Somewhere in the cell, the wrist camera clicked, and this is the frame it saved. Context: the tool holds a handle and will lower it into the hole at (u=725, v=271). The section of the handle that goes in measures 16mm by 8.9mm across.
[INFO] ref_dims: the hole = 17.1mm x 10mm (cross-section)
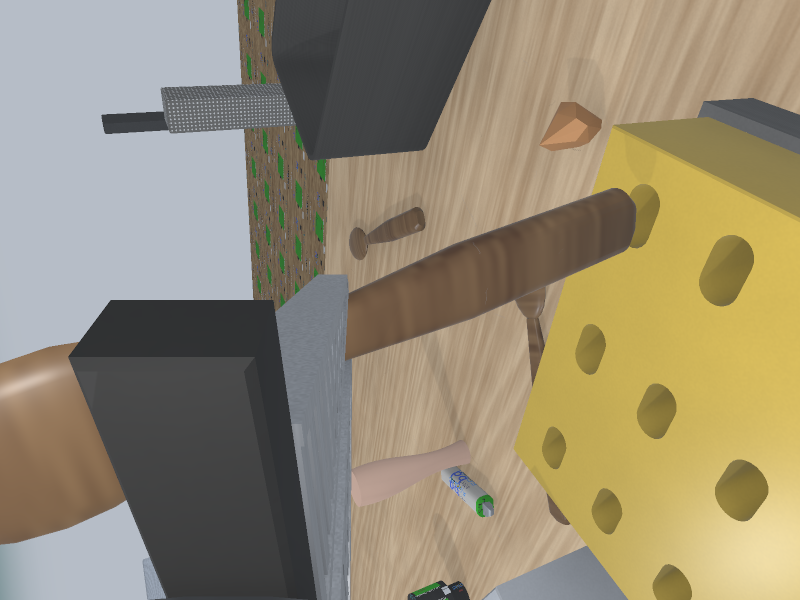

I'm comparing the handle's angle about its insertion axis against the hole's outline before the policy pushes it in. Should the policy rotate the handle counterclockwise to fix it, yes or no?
No.
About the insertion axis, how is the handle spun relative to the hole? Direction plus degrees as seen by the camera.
CCW 16°
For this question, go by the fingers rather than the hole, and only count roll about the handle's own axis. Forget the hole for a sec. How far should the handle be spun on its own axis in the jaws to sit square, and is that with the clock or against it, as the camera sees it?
11 degrees with the clock
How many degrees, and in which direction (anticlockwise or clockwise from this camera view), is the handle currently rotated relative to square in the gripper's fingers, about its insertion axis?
11°, anticlockwise
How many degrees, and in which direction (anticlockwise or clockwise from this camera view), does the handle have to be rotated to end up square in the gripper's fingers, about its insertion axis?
11°, clockwise
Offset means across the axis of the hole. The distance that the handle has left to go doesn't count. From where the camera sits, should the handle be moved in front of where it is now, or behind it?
in front
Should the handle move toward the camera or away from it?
toward
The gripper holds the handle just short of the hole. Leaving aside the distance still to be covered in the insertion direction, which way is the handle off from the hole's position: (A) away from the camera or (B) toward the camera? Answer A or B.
A
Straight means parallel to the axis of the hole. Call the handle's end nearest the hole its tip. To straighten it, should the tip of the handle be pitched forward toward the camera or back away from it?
The tip should be pitched forward toward the camera.
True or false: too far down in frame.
False
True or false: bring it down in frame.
True
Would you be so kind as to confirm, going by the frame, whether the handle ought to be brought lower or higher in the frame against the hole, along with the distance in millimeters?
Lower, 16.9 mm
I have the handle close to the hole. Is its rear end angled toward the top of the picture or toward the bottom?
Bottom
